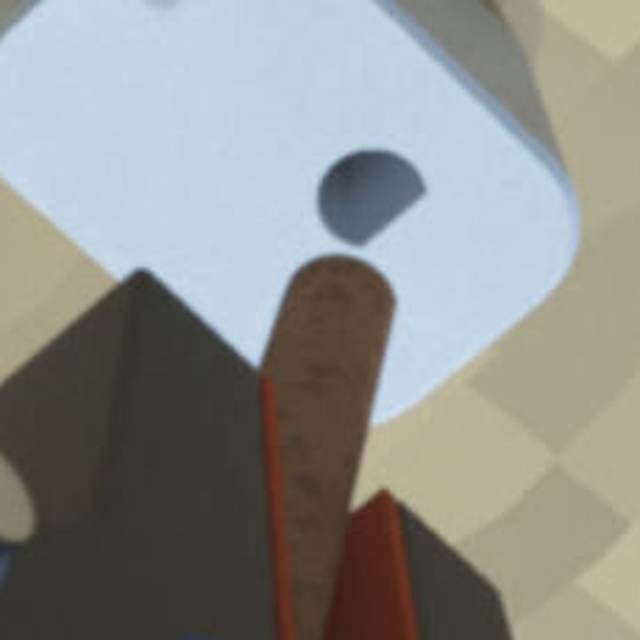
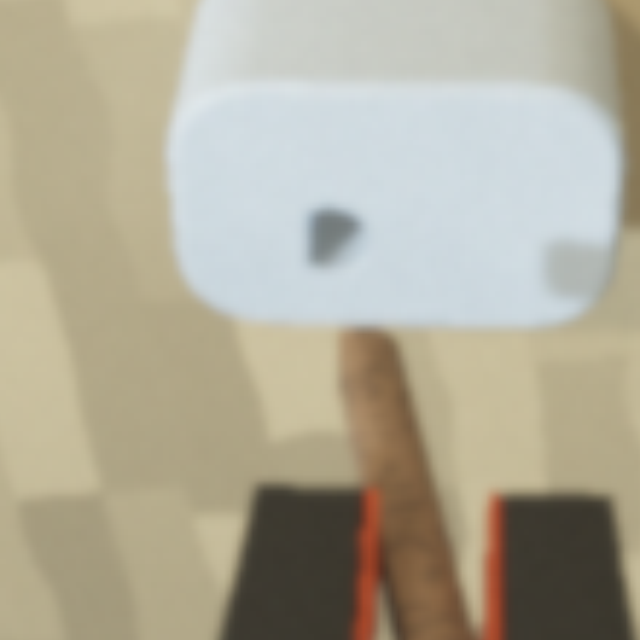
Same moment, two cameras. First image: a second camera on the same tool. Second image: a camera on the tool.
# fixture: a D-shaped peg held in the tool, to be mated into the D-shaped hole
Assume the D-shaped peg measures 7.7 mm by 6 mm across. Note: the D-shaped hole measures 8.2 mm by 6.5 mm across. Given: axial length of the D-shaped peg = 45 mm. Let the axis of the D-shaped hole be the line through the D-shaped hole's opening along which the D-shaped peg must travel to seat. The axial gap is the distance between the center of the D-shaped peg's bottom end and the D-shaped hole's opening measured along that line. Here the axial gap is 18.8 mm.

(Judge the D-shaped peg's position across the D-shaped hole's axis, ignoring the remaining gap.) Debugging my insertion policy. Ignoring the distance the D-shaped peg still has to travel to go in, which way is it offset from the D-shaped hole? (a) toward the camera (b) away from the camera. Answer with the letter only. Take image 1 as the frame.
a
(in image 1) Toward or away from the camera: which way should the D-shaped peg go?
Away from the camera
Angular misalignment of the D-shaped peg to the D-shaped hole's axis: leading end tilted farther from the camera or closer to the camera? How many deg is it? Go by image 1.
Farther, 6°
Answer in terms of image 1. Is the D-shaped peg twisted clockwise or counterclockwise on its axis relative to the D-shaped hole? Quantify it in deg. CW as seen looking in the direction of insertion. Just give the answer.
Clockwise, 1°
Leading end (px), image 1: (340, 306)
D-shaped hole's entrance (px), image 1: (371, 198)
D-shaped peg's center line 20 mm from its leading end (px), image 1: (296, 458)
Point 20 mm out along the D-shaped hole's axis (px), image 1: (395, 342)
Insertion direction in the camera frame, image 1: [0.01, -0.36, 0.93]
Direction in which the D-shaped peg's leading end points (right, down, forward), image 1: [0.20, -0.28, 0.94]
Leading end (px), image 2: (360, 358)
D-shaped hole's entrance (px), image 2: (331, 240)
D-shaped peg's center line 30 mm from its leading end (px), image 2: (412, 580)
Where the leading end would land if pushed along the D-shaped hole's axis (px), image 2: (370, 232)
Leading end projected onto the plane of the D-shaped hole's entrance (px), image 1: (323, 174)
